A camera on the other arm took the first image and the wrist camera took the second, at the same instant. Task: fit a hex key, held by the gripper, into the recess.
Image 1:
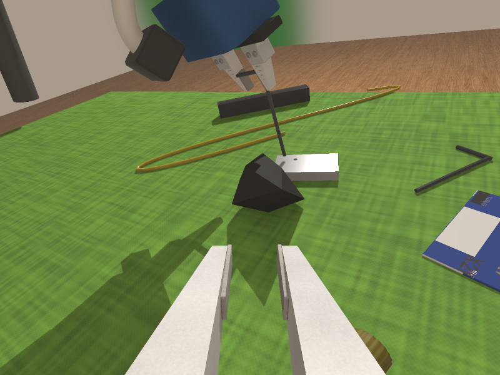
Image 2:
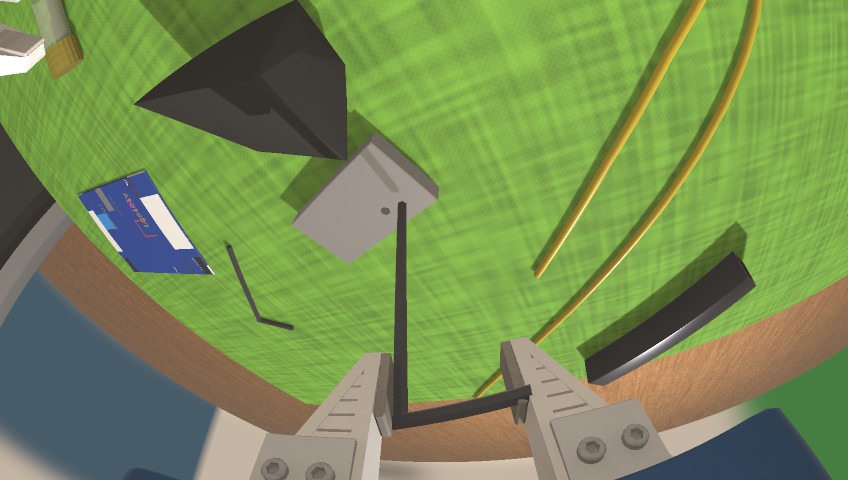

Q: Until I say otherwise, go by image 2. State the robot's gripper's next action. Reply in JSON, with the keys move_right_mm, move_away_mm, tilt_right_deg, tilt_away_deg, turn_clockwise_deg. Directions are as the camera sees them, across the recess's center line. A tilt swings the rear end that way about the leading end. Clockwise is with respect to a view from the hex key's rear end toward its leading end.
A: {"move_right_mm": -5.4, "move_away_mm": 8.3, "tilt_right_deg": -7, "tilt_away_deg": 6, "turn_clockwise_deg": -21}
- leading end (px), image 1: (284,155)
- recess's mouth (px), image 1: (295,159)
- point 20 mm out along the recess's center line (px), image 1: (293,139)
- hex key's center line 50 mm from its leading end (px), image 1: (271,104)
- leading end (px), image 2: (401,204)
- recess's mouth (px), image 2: (385,211)
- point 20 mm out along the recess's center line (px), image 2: (375,247)
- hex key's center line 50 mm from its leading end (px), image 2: (400,315)
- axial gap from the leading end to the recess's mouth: 4 mm
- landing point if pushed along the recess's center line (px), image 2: (403,198)
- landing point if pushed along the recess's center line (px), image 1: (285,159)
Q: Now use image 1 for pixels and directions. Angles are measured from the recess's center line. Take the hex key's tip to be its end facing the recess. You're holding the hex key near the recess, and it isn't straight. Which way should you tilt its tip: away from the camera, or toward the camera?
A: away
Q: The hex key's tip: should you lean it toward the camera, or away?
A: away
